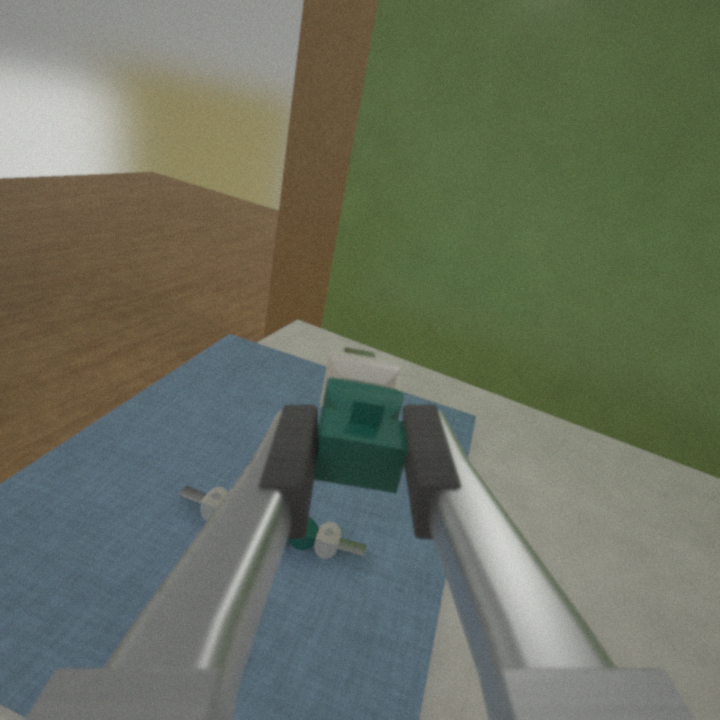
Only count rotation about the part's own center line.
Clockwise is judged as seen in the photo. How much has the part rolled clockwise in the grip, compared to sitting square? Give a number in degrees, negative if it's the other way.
11
